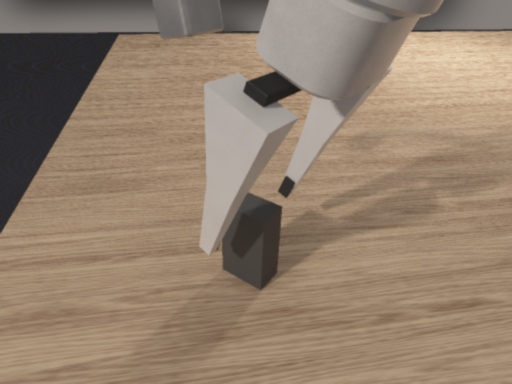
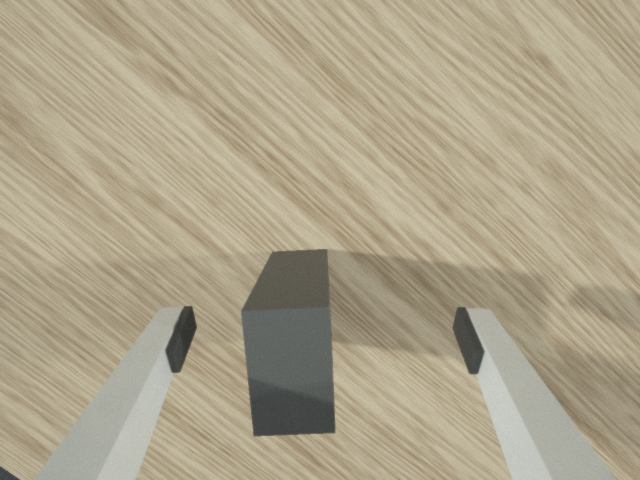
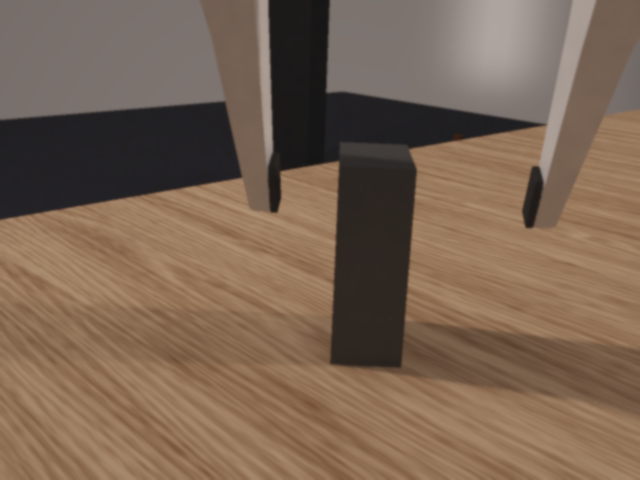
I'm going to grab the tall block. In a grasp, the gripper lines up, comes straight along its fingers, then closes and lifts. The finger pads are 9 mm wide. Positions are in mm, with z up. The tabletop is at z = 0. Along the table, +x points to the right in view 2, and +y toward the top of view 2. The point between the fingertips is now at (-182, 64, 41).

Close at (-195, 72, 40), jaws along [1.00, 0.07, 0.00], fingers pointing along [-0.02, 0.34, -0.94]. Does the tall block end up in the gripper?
Yes
